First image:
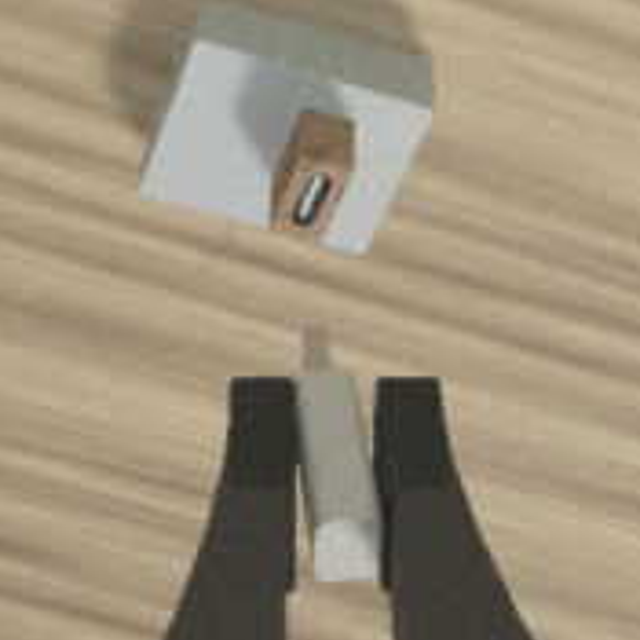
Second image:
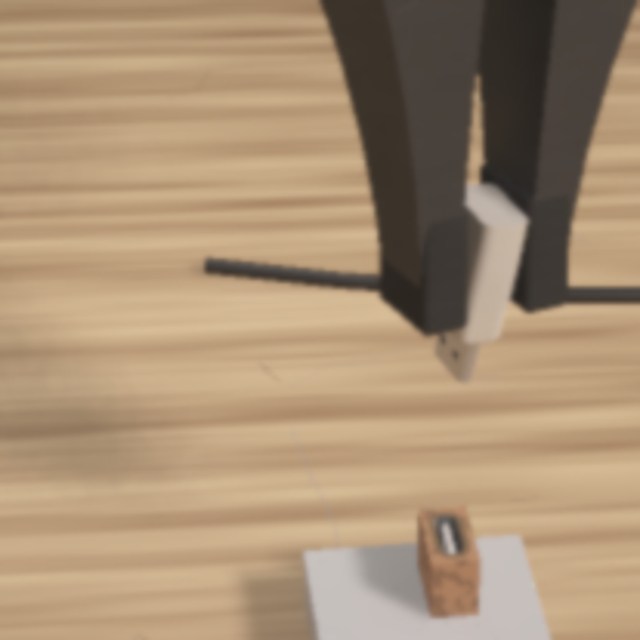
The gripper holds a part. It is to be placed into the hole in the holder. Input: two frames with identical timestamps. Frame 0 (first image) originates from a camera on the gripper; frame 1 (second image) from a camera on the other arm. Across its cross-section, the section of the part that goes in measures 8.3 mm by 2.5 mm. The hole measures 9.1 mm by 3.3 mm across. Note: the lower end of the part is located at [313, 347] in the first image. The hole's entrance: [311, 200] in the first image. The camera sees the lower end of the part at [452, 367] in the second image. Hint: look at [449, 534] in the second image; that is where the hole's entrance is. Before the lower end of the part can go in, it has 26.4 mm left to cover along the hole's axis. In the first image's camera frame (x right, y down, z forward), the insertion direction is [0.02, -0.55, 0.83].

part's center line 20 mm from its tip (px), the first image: [341, 507]
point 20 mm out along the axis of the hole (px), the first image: [307, 317]
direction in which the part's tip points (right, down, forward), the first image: [-0.13, -0.61, 0.78]
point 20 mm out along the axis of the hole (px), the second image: [452, 415]
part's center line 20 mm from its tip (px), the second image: [483, 237]
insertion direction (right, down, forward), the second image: [-0.03, 0.79, 0.61]
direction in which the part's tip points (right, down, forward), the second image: [-0.20, 0.77, 0.60]
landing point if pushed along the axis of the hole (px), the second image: [448, 526]
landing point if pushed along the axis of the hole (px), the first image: [317, 189]
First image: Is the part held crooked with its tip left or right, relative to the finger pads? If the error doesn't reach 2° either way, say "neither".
left
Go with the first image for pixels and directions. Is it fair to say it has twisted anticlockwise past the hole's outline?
Yes
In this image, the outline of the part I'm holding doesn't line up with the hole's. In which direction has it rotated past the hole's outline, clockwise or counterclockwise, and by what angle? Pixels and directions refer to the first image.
Counterclockwise, 19°.
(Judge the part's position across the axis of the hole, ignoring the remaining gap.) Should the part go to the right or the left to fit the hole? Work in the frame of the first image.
It should go to the left.
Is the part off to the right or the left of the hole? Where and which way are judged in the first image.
It's off to the right.
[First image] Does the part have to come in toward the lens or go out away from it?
out
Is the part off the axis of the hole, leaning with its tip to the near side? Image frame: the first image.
yes
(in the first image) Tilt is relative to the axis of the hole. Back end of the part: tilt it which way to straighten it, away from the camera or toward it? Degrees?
Toward the camera, 5°
